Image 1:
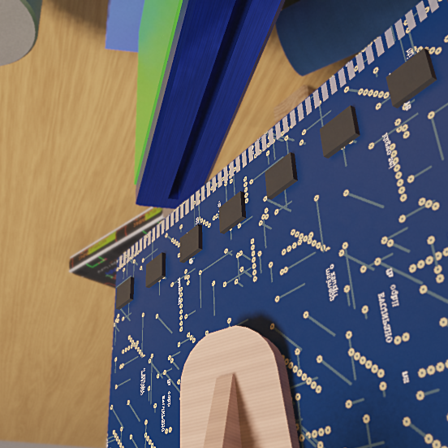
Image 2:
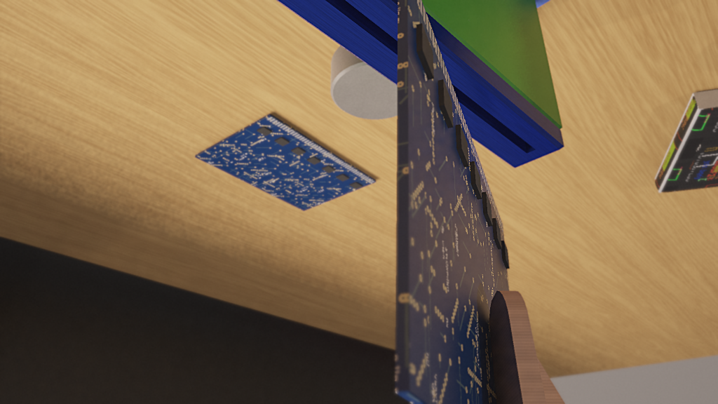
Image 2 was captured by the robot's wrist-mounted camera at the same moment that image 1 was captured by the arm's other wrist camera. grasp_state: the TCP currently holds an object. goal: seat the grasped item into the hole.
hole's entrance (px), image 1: x=217, y=75
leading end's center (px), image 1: x=237, y=159
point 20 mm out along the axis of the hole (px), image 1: x=220, y=154
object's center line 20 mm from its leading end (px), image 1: x=242, y=243
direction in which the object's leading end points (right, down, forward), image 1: [0.05, -0.85, 0.53]
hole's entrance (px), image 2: x=430, y=73
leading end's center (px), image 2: x=466, y=132
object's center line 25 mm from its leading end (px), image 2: x=472, y=228
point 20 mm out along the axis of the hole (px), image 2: x=436, y=141
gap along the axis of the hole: 17 mm
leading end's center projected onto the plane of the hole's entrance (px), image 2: x=459, y=74
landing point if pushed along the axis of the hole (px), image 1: x=233, y=94
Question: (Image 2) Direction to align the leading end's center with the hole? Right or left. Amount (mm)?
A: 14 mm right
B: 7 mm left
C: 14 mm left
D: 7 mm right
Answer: B
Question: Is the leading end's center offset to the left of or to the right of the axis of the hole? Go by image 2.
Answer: right
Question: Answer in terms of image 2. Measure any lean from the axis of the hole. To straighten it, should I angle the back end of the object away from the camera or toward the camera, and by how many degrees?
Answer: Away from the camera, 2 degrees
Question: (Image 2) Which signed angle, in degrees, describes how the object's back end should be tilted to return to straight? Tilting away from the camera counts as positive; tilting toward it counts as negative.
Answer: +2°
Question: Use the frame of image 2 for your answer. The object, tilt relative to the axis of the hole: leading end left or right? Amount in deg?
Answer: 2° right
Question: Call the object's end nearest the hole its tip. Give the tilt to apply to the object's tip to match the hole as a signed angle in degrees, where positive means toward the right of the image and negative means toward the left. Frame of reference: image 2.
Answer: -2°
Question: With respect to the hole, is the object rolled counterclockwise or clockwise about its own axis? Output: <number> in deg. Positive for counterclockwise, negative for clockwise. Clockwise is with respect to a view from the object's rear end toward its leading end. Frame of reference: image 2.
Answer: -23
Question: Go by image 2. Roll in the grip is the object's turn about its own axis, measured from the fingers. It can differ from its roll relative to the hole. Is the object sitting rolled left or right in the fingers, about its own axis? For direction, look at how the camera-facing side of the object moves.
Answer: left
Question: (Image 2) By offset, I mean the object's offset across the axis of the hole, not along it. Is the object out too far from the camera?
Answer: Yes
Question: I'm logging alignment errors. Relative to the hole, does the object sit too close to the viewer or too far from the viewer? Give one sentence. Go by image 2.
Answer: It sits too far from the viewer.
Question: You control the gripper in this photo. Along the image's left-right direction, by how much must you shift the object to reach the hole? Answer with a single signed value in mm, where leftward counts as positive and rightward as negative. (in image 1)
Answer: +3 mm
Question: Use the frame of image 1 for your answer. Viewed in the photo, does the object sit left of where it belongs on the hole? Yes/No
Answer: No
